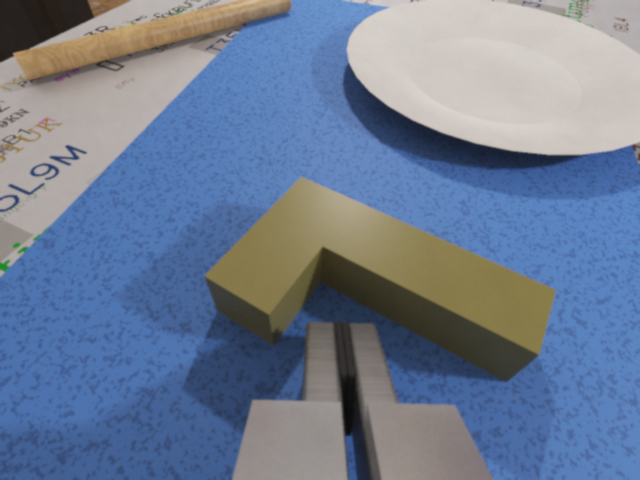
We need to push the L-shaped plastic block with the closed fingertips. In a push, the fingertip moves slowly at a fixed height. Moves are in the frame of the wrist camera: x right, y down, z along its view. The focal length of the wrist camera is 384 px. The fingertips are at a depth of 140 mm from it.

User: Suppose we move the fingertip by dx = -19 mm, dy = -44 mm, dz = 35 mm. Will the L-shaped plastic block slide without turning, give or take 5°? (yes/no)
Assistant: no
